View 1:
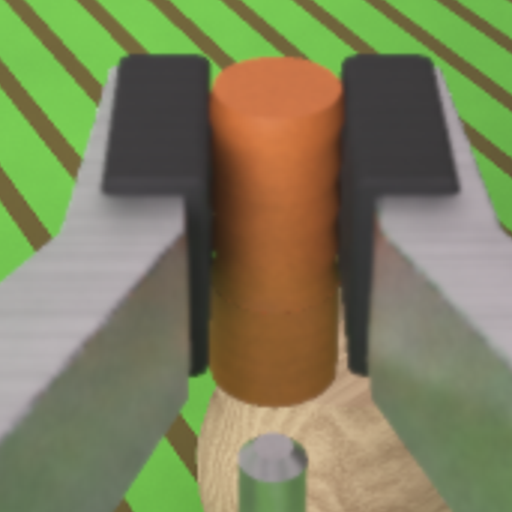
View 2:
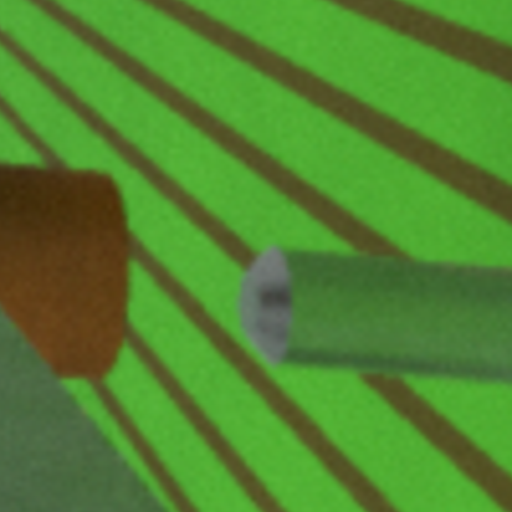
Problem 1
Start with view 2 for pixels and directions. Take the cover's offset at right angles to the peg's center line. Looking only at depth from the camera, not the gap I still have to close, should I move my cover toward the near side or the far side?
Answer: Toward the near side.
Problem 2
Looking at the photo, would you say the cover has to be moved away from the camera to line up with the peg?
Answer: No
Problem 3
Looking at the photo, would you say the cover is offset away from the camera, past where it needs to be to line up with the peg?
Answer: Yes
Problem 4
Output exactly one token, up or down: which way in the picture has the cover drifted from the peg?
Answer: up
